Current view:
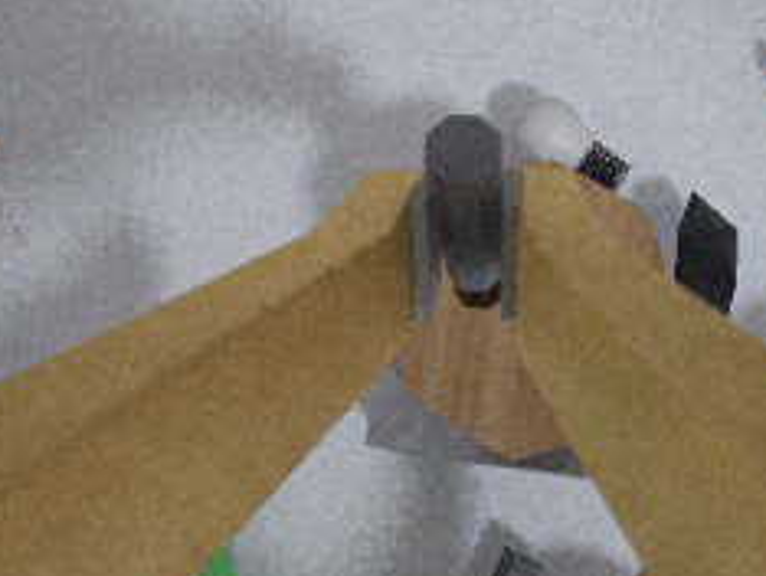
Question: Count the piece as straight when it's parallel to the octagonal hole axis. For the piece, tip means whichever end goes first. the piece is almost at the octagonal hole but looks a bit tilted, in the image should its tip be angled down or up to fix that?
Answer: its tip should be angled up.

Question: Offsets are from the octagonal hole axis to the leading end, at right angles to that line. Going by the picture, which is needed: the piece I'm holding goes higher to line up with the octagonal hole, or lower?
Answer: higher
